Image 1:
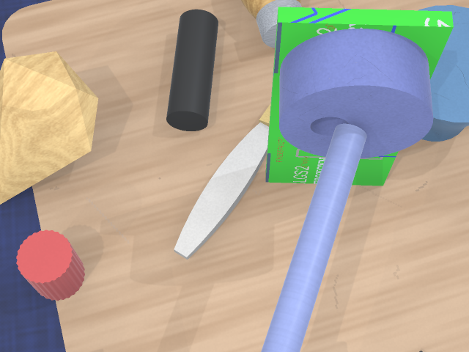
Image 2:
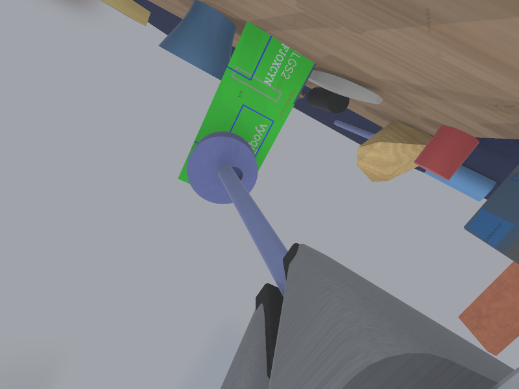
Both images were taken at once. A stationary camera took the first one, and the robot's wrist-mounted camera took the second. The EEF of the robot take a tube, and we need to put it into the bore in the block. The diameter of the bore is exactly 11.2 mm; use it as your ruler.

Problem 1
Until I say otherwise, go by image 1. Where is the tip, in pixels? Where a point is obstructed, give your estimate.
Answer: (350, 132)

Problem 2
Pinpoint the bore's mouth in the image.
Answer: (329, 126)

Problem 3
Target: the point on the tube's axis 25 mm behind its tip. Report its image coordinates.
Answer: (326, 208)

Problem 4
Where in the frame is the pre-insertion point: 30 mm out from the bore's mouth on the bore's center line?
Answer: (331, 223)

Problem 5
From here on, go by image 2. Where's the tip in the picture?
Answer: (225, 171)

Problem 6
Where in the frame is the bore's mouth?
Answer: (233, 175)

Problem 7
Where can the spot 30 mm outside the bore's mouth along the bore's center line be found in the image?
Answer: (233, 193)

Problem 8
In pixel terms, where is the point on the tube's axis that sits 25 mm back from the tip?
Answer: (236, 190)

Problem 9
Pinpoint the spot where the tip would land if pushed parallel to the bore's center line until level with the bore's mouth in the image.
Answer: (225, 170)

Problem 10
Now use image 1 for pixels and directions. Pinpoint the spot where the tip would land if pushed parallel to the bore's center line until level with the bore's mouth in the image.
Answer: (350, 127)

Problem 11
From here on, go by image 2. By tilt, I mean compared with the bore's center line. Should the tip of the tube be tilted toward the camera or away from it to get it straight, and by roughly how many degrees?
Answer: Away from the camera, 6°

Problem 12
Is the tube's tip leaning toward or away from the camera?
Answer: It's leaning toward the camera.

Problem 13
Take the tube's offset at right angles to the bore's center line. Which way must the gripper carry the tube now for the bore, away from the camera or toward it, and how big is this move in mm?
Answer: Away from the camera, 2.8 mm.

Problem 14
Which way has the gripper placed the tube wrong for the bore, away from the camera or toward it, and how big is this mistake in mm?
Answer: Toward the camera, 2.8 mm.

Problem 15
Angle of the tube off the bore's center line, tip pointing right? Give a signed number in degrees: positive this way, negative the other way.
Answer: -16

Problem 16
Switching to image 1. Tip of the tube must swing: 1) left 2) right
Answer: 1
